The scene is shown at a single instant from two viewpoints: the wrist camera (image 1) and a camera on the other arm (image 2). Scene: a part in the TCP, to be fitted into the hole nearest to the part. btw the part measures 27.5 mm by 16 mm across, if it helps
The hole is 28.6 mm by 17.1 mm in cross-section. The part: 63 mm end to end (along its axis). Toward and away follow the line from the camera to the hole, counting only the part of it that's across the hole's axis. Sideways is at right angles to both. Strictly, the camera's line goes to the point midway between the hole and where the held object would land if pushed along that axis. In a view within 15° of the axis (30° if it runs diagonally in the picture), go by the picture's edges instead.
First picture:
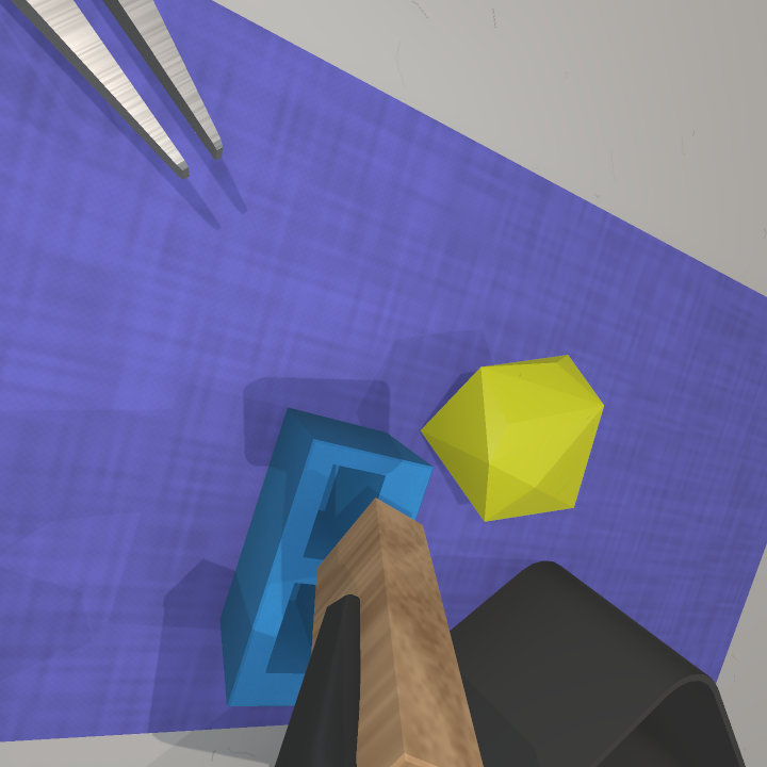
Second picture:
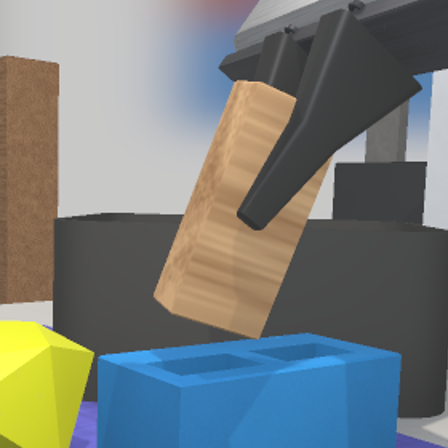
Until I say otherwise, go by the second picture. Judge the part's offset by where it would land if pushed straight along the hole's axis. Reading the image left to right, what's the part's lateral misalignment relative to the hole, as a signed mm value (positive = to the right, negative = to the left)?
-0.6 mm

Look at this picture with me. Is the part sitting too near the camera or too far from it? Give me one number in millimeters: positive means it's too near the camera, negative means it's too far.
-5.4 mm

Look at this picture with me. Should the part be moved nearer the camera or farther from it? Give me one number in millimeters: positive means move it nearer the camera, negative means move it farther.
+5.4 mm

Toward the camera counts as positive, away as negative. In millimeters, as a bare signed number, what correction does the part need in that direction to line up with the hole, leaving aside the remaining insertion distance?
5.4

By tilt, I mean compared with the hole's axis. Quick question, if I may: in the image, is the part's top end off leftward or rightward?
It is off 19° rightward.

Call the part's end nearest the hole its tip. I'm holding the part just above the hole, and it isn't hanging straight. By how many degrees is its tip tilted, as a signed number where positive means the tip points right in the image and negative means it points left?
-19°

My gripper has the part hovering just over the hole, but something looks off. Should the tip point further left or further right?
Further right.
